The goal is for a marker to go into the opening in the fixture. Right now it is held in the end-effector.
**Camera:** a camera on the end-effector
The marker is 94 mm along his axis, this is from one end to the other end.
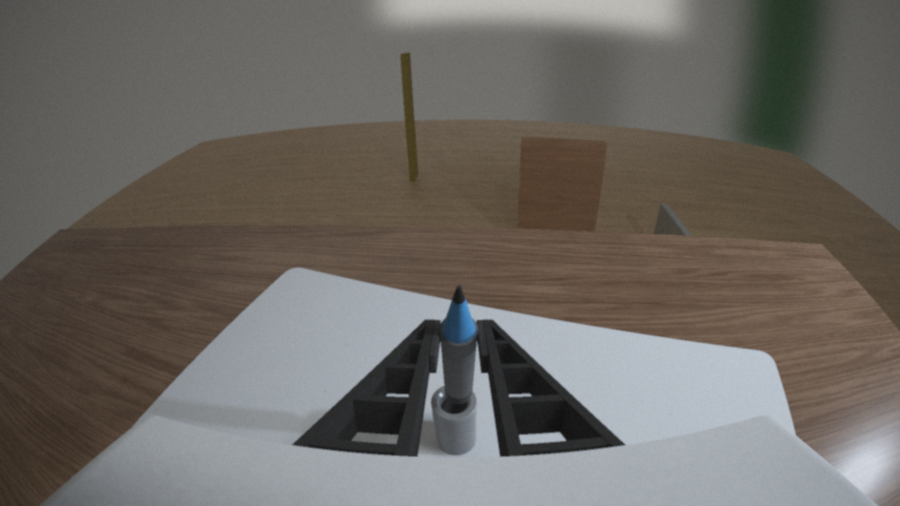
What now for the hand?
Swing the marker's top 15° to the far side, pivoting on its bottom. Shift the marker 2.9 mm left. Then guide it straight in.
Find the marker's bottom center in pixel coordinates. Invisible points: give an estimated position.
[458, 392]
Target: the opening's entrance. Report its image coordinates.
[453, 400]
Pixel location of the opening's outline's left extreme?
[439, 401]
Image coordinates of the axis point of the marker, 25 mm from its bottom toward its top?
[458, 373]
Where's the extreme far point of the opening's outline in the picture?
[453, 389]
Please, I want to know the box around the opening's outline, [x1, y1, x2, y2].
[439, 389, 468, 412]
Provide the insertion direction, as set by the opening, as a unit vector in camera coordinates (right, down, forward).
[0.03, 0.84, 0.54]
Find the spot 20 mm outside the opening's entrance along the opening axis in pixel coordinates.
[452, 378]
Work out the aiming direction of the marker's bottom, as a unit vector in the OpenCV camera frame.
[0.00, 0.67, 0.75]
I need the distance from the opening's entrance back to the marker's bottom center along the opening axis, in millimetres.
8.7
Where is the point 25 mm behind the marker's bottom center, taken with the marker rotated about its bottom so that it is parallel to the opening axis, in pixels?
[457, 361]
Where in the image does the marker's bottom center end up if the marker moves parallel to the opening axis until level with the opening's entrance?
[459, 401]
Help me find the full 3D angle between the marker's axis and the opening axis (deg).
15
